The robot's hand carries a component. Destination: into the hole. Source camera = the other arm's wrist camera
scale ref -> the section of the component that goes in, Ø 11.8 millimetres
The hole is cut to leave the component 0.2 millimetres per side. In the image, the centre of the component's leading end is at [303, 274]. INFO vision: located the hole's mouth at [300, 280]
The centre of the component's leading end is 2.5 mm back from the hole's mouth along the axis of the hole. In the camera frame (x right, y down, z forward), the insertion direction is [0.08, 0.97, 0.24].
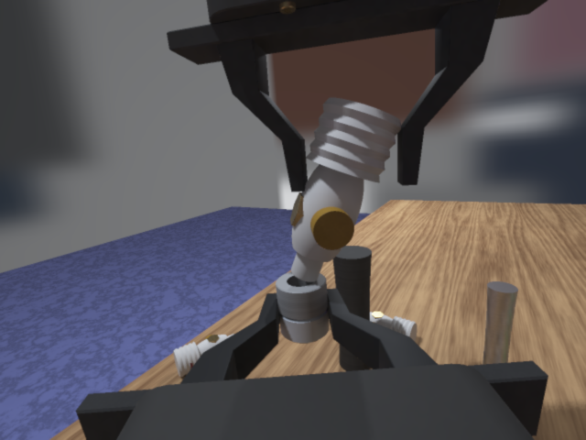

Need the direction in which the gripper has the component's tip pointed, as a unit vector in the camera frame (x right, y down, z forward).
[-0.31, 0.91, 0.27]
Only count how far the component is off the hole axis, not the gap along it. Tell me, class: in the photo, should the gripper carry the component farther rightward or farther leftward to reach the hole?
It should carry it farther leftward.
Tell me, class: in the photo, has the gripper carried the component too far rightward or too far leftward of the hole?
It has carried it too far rightward.
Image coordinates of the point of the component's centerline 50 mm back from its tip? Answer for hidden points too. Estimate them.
[346, 159]
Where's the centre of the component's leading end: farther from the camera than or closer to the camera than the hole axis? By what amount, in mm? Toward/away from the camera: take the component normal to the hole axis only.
Closer, 0.2 mm
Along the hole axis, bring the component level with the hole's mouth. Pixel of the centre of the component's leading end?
[304, 280]
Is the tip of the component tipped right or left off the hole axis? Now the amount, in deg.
Left, 23 degrees
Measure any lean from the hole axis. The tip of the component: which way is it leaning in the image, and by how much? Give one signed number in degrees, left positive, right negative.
23°
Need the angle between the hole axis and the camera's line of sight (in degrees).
65 degrees
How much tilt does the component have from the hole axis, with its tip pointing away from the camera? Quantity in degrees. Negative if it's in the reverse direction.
3
